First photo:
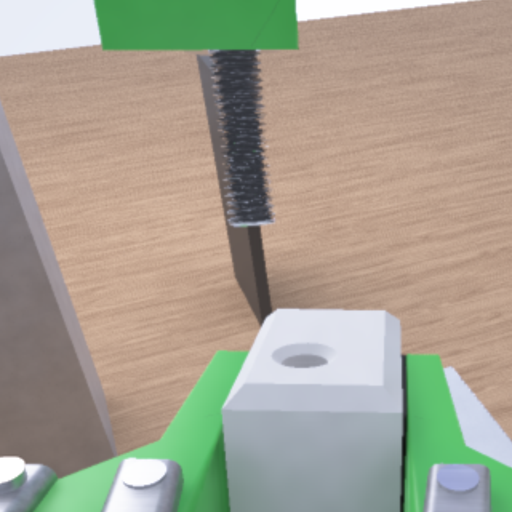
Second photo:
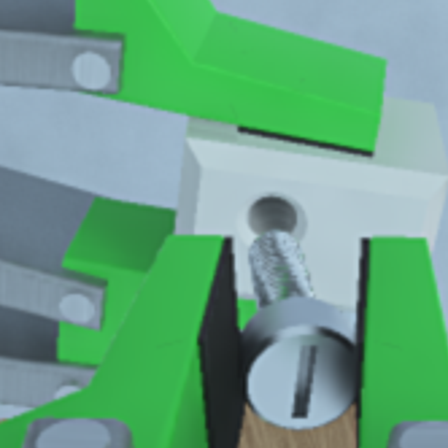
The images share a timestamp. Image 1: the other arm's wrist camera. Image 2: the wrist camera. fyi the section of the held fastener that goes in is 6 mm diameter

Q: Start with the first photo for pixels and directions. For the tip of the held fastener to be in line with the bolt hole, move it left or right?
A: Right
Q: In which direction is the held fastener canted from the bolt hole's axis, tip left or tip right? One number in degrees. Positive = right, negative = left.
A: 3
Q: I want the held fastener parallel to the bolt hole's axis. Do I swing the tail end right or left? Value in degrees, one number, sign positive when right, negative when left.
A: 3
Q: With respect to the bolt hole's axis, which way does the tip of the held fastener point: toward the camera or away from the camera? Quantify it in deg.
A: Toward, 7 degrees
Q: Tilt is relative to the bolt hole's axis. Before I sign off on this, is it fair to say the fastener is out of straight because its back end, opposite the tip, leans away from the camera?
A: Yes
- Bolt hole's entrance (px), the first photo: (304, 354)
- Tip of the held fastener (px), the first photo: (252, 223)
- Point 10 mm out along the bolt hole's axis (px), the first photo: (302, 282)
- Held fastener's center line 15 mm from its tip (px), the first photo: (238, 93)
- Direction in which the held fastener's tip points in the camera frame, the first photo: [0.05, 0.95, 0.30]
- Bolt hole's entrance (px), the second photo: (271, 223)
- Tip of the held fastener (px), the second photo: (274, 254)
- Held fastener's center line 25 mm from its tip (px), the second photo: (303, 380)
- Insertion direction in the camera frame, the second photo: [-0.07, -0.55, 0.83]
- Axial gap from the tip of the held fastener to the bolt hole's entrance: 17.4 mm
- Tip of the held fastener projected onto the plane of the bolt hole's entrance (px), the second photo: (277, 181)
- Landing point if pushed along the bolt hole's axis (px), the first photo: (260, 354)
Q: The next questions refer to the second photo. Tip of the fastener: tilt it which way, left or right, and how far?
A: 7° to the right
